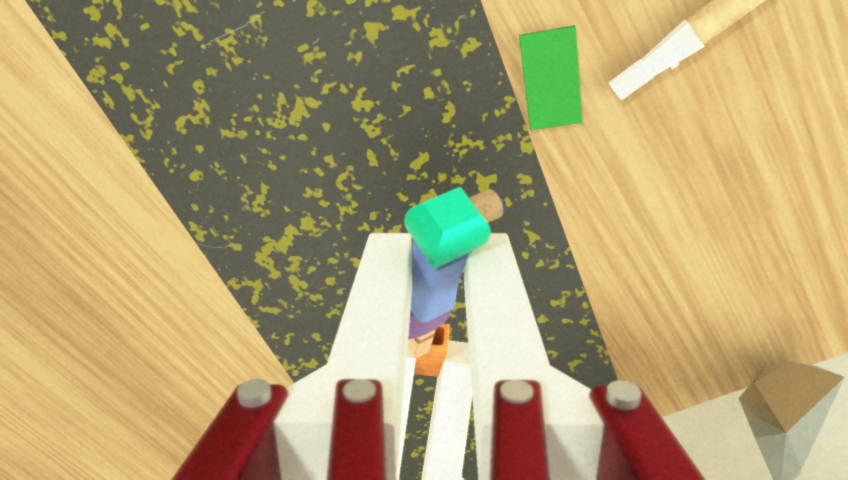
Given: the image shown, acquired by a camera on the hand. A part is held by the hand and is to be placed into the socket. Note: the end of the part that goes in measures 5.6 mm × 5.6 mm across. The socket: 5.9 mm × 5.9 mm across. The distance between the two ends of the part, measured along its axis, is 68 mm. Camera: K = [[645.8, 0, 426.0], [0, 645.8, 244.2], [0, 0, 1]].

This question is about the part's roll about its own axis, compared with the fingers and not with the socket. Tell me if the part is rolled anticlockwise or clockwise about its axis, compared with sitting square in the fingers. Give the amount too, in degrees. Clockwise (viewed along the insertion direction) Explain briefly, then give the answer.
Across its tip, its midline runs from [409, 351] to [425, 343]
Square in the fingers, that would run from [407, 346] to [427, 348]
So it's rolled about 32° anticlockwise
=> 32 degrees anticlockwise

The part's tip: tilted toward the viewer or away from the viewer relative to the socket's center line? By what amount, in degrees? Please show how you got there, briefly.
If it were straight, the part would be seen about 21° from end-on
It's seen about 24° from end-on
Its tail end leans 24 - 21 = 3° away from the viewer, so its tip points toward the viewer
=> 3 degrees toward

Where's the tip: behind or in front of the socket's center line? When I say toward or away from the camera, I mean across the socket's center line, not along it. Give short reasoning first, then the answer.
Tip at [417, 347], socket at [434, 335]
Gap along the axis ≈ 0.4 mm
Pushed straight in, it lands at [417, 347]
Its miss has a component of 16.4 px toward the viewer
Scale that way ≈ 3.27 px/mm
Offset = 16.4 / 3.27 = 5.0 mm
=> In front

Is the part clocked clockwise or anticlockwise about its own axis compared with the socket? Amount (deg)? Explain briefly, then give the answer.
Across its tip, its midline runs from [409, 351] to [425, 343]
Matched to the socket, that would run from [407, 346] to [427, 348]
So it's rolled about 36° anticlockwise
=> 36 degrees anticlockwise

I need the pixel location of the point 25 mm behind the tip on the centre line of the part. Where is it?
[427, 307]

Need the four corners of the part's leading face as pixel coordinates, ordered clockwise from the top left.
[404, 343], [421, 335], [430, 351], [414, 359]

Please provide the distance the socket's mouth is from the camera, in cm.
18.8 cm

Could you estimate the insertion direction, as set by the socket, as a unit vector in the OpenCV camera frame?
[-0.10, 0.49, 0.86]

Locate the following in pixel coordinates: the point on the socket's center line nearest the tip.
[434, 334]
